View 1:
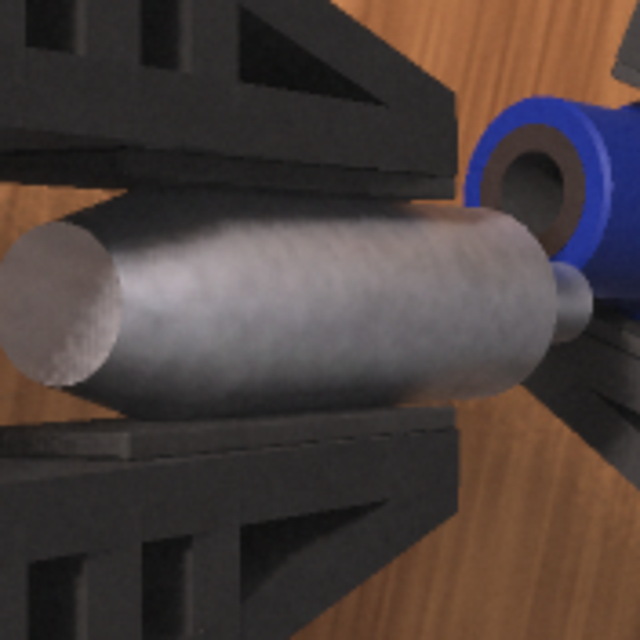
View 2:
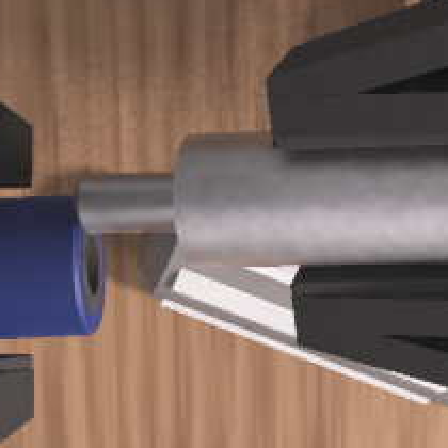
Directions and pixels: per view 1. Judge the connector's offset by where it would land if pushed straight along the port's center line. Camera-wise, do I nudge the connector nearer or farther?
farther
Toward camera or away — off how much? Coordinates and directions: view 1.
4.4 mm toward the camera.
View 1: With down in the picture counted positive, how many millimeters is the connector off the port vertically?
7.3 mm
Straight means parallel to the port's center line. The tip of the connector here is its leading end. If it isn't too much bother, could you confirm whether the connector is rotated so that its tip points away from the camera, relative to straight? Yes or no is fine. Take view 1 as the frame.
Yes
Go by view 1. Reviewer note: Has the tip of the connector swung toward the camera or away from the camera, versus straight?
The tip has swung 11.0° away from the camera.
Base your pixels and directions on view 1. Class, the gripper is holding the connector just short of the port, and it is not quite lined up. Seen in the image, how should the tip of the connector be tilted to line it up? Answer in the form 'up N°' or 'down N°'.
down 1.9°
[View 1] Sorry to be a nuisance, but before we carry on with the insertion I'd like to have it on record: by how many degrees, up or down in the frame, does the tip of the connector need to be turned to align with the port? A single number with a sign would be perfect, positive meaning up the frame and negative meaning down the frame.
-1.9°
